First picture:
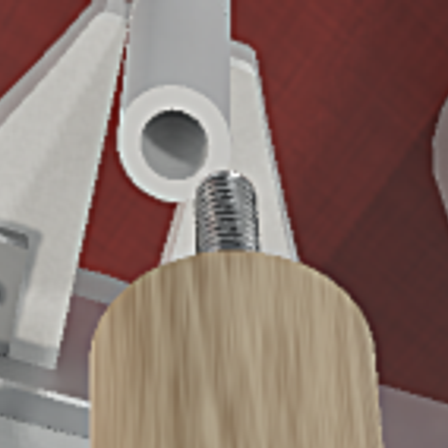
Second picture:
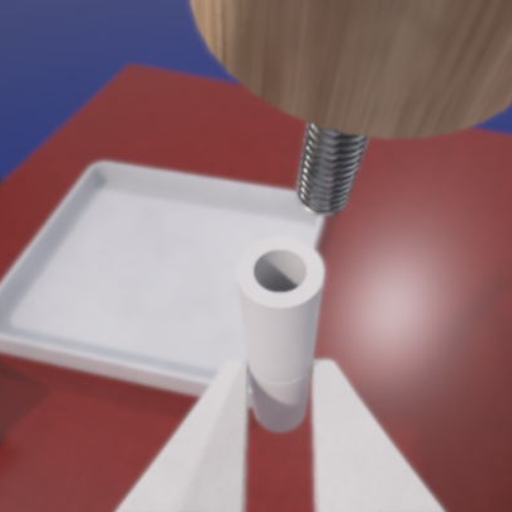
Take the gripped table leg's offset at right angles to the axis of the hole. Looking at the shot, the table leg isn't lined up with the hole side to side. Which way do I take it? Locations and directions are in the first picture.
Left
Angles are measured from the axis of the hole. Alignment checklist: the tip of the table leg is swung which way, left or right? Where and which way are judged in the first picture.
left
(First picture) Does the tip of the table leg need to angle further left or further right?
Further right
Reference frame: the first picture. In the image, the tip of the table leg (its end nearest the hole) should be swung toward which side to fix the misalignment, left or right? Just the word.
right
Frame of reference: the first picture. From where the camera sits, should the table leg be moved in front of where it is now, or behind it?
behind
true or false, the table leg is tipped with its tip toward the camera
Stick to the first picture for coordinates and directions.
true
